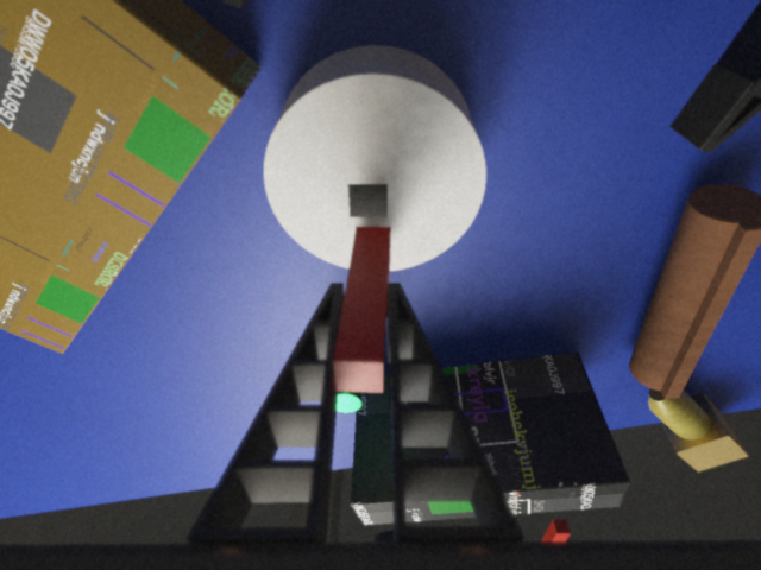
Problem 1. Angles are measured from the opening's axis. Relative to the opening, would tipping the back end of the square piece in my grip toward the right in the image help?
Yes
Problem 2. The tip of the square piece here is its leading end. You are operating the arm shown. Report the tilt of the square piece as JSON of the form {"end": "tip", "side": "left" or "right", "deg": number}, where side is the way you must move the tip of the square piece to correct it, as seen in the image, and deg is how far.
{"end": "tip", "side": "left", "deg": 2}
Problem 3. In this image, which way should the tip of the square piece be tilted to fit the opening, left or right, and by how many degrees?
Left, 2 degrees
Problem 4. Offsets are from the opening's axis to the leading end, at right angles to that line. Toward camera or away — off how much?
11.9 mm away from the camera.
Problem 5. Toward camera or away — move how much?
11.9 mm toward the camera.
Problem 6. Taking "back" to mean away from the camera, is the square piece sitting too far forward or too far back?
too far back
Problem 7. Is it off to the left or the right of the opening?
right
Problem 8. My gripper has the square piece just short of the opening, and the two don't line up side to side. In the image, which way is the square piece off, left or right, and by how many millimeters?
Right, 2.3 mm
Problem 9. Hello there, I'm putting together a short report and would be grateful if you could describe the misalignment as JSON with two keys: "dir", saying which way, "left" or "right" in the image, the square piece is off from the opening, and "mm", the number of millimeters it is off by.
{"dir": "right", "mm": 2.3}
